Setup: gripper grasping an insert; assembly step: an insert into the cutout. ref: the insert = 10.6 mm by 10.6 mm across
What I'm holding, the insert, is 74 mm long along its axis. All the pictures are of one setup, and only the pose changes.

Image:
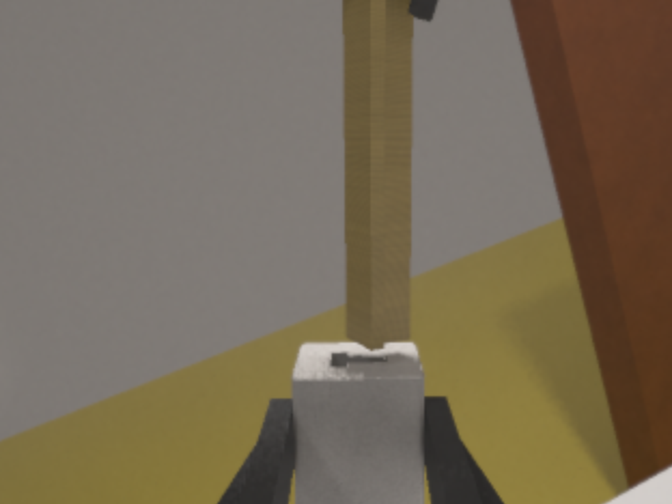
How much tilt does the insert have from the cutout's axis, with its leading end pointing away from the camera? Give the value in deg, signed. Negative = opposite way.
+1
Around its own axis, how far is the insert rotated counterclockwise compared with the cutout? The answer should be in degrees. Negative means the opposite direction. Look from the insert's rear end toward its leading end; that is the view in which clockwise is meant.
+28
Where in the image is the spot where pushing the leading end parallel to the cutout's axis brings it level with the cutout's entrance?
(381, 358)

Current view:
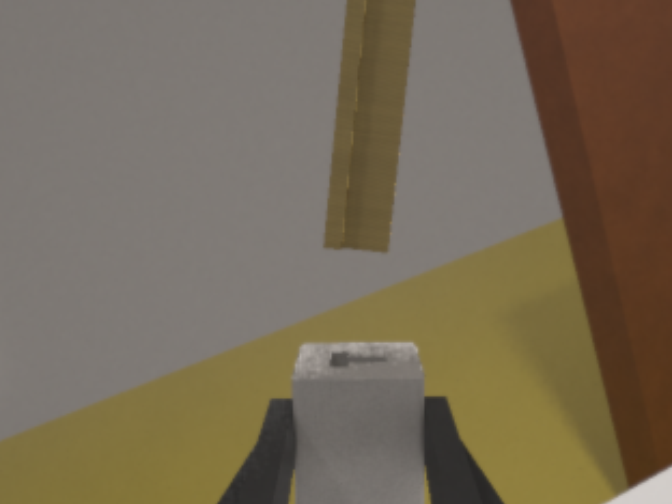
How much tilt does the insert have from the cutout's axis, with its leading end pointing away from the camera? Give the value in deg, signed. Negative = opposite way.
-1
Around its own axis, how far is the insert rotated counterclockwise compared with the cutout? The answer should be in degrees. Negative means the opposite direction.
-4
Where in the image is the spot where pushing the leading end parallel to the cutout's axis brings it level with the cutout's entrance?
(358, 387)

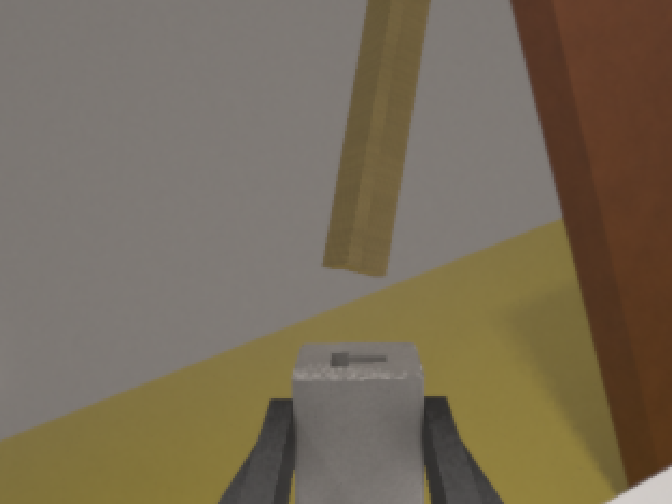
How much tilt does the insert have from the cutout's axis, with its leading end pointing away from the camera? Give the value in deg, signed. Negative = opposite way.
-17
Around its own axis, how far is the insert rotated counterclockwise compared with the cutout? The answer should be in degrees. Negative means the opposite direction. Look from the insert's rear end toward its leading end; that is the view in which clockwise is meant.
+28
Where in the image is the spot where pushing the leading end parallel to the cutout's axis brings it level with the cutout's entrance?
(358, 358)

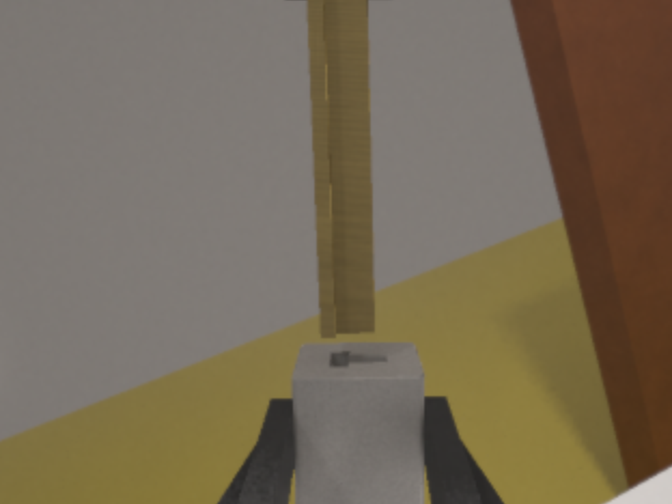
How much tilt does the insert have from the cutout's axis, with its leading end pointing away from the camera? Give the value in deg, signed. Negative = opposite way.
+2
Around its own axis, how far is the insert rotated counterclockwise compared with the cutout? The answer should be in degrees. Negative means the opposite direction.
-2
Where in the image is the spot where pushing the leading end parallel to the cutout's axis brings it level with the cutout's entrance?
(349, 356)

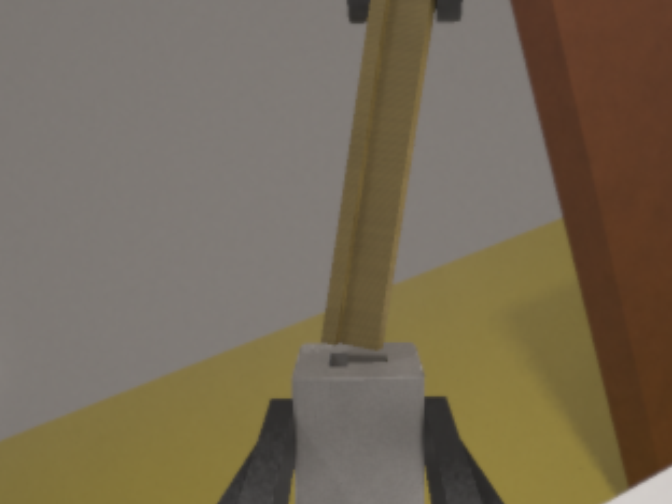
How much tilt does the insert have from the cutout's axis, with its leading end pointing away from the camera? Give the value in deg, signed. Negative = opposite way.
-5
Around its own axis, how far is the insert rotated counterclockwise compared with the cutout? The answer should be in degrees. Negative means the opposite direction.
-17
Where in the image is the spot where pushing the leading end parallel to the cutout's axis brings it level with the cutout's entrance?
(354, 361)

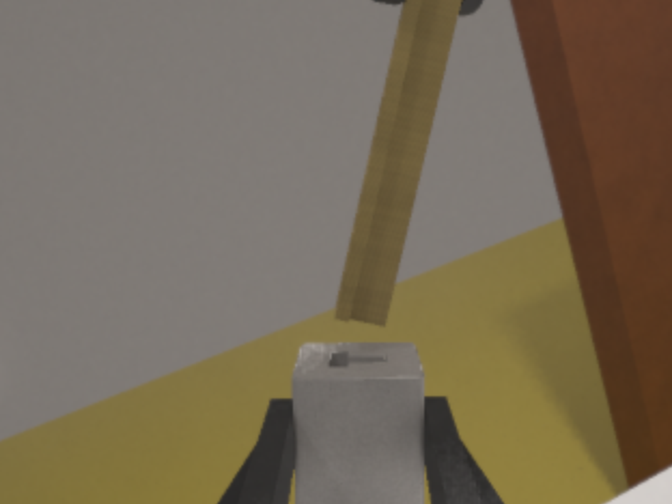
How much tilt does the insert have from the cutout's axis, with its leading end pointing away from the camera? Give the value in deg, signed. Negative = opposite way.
-2
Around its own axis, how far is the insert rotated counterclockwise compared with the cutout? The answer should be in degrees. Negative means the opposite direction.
+2
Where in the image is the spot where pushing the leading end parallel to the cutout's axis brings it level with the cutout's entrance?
(359, 351)
